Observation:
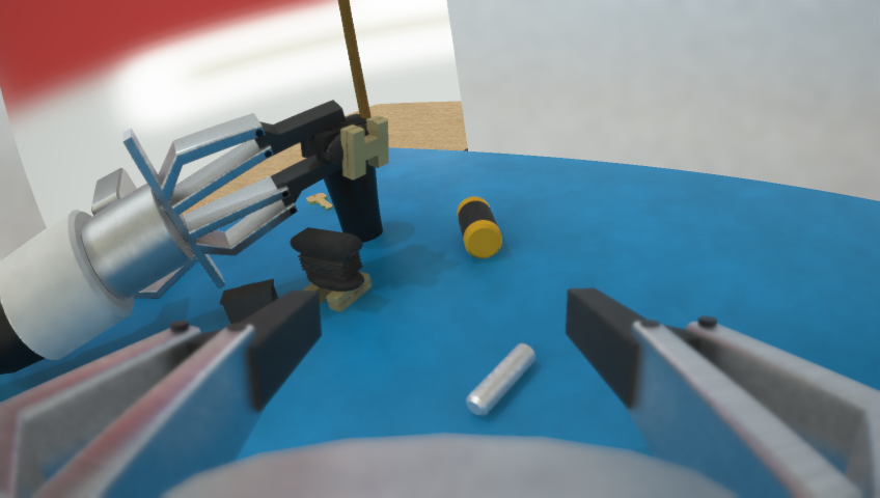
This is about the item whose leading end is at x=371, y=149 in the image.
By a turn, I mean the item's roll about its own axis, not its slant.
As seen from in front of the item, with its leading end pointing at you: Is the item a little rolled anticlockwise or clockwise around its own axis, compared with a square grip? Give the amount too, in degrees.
clockwise, 16°

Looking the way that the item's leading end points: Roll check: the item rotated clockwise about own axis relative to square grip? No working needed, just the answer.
no

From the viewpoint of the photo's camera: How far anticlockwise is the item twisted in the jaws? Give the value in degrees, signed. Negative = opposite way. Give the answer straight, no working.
-16
